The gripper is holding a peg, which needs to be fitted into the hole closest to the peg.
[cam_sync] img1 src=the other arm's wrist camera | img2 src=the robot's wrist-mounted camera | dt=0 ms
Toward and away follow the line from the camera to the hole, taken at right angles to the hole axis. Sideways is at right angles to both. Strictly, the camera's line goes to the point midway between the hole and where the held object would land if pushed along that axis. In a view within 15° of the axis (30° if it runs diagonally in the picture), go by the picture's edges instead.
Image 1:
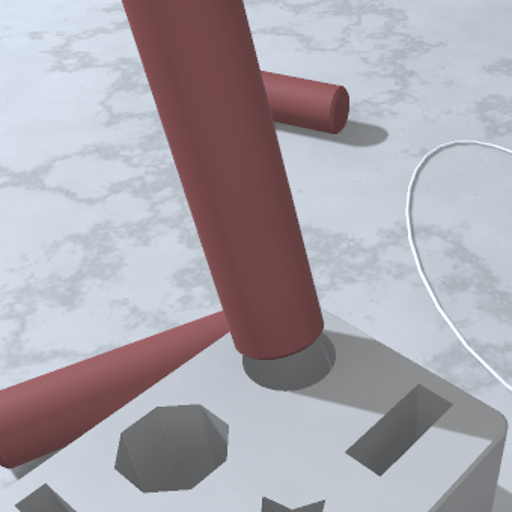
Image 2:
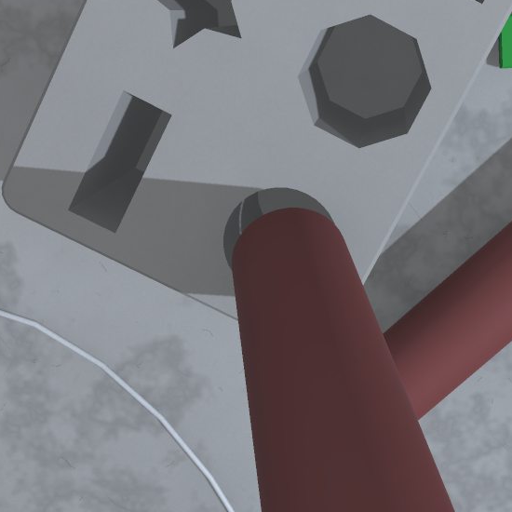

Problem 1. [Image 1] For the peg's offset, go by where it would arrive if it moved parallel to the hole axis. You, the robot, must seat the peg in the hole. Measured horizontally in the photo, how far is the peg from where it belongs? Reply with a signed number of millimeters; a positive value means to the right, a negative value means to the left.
-2 mm

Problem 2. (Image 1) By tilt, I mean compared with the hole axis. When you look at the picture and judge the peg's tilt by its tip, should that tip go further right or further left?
The tip should go further left.

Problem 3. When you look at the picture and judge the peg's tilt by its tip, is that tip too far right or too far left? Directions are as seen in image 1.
The tip is too far right.

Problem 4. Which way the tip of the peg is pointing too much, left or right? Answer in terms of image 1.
It points too much to the right.

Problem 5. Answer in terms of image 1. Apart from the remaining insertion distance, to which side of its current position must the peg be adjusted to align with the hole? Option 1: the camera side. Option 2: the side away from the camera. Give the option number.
1

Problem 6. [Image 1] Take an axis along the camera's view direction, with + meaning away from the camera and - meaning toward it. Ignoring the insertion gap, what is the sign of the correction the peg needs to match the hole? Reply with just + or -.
-

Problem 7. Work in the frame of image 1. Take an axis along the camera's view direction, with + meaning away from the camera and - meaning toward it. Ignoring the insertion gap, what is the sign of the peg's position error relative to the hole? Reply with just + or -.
+

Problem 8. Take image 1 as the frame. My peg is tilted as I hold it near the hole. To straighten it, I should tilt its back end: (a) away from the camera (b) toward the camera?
b
